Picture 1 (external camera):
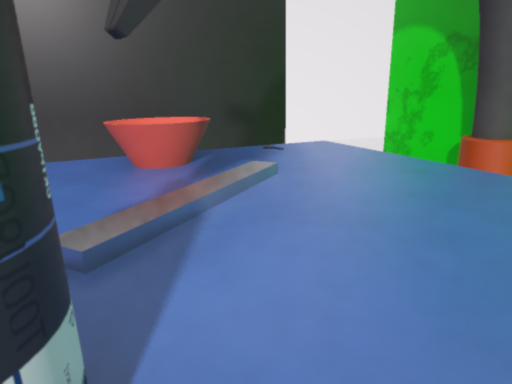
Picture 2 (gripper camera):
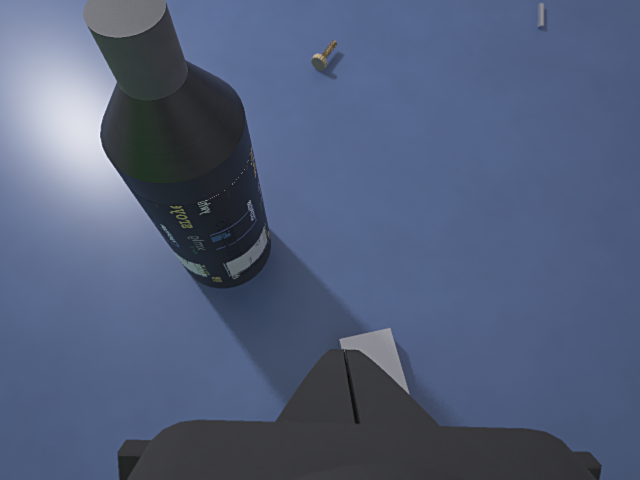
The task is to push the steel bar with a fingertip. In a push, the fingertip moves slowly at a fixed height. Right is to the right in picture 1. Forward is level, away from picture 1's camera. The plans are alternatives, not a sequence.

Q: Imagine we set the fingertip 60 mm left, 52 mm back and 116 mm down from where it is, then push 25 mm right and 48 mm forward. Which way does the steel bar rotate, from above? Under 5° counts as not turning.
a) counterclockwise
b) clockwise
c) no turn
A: c

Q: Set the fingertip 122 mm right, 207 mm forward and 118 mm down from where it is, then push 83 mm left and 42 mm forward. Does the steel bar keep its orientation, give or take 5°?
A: No

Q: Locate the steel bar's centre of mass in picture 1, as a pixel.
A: [202, 195]

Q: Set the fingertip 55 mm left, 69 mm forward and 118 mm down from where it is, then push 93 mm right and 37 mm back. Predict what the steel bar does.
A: It slides, and turns counterclockwise by about 30° (seen from above).

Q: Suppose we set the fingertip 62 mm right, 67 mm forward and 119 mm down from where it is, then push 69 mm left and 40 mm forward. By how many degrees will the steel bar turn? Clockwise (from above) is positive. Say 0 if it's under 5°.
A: 11

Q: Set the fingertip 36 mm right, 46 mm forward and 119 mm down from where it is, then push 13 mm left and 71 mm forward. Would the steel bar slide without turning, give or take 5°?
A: Yes

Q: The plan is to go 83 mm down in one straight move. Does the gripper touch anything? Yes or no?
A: No
